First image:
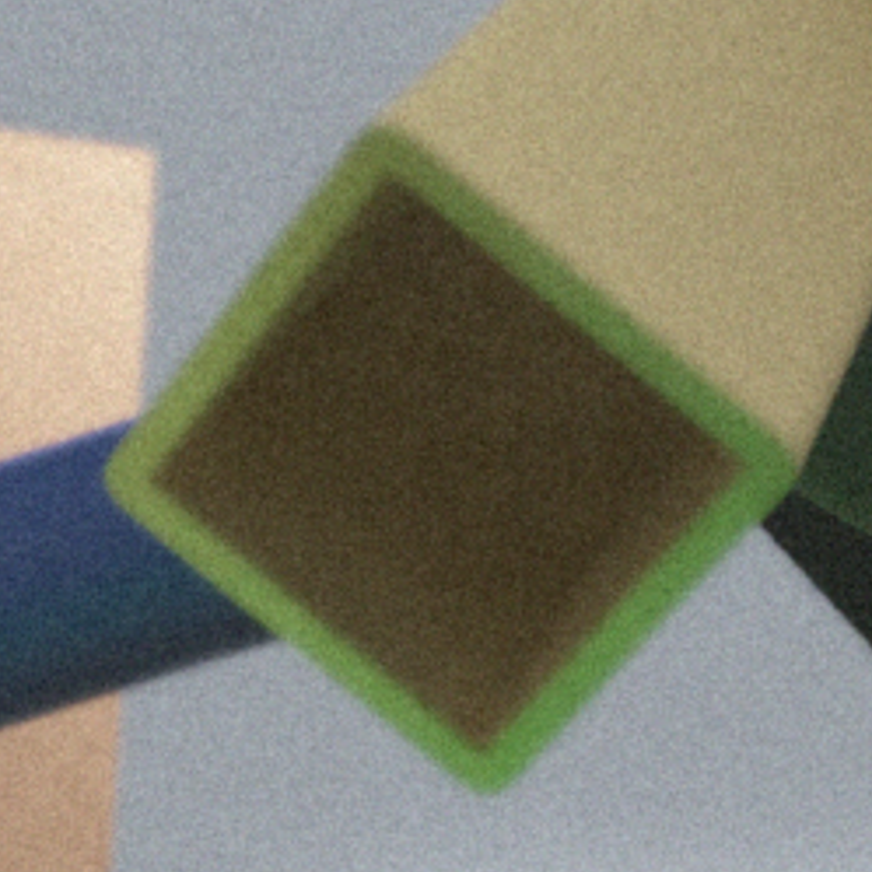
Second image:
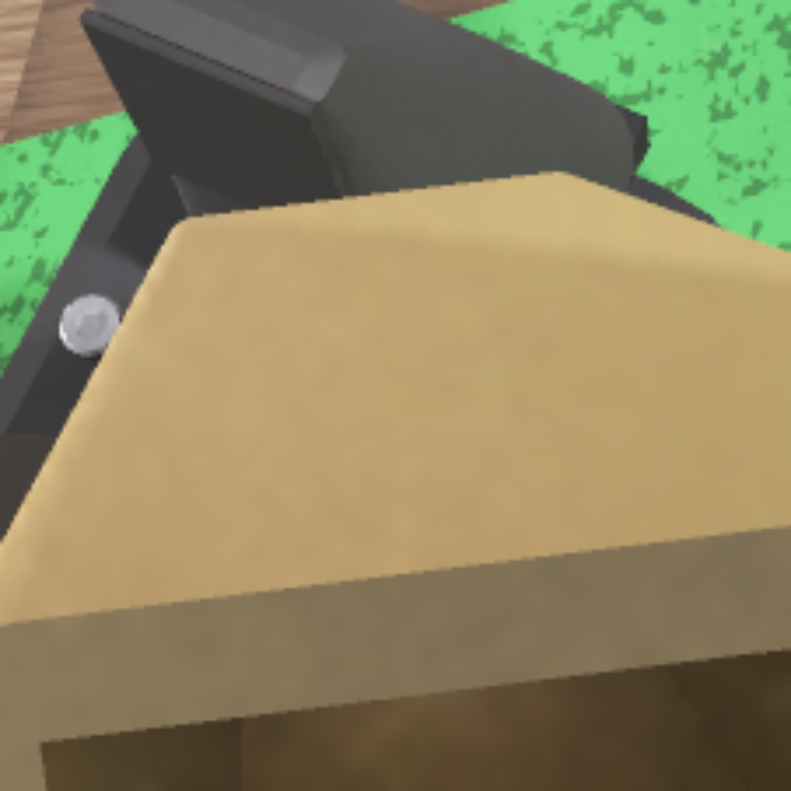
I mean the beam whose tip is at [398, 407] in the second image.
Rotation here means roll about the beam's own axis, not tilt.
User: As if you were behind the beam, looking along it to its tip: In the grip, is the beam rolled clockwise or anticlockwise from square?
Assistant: anticlockwise
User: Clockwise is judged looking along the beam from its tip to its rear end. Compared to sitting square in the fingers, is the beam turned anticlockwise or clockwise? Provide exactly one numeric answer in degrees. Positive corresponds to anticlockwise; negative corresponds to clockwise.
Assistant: -7
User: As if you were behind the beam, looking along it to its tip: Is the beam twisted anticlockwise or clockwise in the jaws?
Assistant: anticlockwise
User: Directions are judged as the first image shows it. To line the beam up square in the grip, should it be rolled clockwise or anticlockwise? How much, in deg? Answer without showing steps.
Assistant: anticlockwise, 7 degrees
